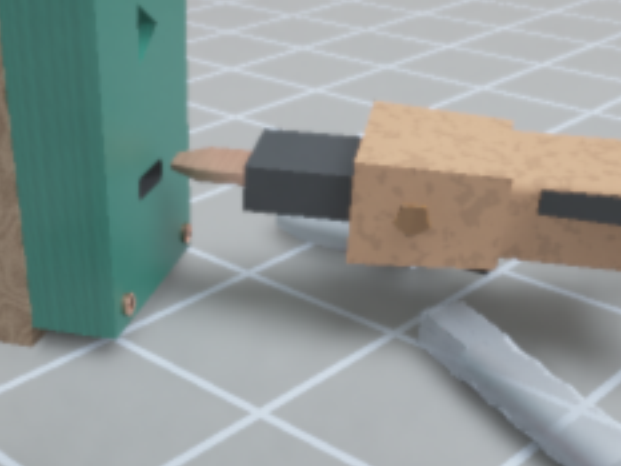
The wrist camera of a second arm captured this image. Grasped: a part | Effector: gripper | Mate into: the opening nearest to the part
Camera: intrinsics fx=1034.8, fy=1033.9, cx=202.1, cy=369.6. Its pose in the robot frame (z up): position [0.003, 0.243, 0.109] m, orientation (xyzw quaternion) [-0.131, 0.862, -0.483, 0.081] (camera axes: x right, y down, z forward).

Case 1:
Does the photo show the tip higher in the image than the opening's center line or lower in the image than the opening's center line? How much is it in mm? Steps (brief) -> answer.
Tip at (174, 161), opening at (150, 179)
Gap along the axis ≈ 3.2 mm
Pushed straight in, it lands at (160, 159)
Its miss has a component of 20.4 px toward the top of the picture
Scale that way ≈ 4.81 px/mm
Offset = 20.4 / 4.81 = 4.2 mm
Answer: 4.2 mm higher
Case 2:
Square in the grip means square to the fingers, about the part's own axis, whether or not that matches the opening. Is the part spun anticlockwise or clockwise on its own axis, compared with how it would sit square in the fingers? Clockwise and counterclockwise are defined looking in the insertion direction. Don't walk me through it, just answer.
Anticlockwise
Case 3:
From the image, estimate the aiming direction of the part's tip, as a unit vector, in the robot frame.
[1.00, 0.07, 0.02]
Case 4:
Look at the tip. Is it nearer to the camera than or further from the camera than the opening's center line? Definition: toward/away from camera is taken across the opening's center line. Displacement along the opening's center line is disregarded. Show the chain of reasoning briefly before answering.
Tip at (174, 161), opening at (150, 179)
Gap along the axis ≈ 3.2 mm
Pushed straight in, it lands at (160, 159)
Its miss has a component of 8.4 px further from the camera
Scale that way ≈ 1.57 px/mm
Offset = 8.4 / 1.57 = 5.4 mm
Answer: Further
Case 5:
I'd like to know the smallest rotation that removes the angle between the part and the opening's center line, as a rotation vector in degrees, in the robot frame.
[0, 1, -4]
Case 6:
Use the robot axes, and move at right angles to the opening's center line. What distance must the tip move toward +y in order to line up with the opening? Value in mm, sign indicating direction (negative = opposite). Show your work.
Move toward the bottom of the picture ≈ 4.2 mm, along [0.00, 0.37, -0.93]
Move further from the camera ≈ -5.3 mm, along [0.00, -0.93, -0.37]
y: 4.2 × 0.37 + -5.3 × -0.93 = 6.5 mm
Answer: 6.5
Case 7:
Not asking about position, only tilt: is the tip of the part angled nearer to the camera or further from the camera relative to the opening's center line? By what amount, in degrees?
4 degrees nearer
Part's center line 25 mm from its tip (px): (291, 172)
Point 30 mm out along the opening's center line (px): (290, 193)
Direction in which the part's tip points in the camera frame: [-0.97, -0.13, 0.20]
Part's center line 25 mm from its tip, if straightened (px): (289, 172)
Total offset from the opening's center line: 6.8 mm
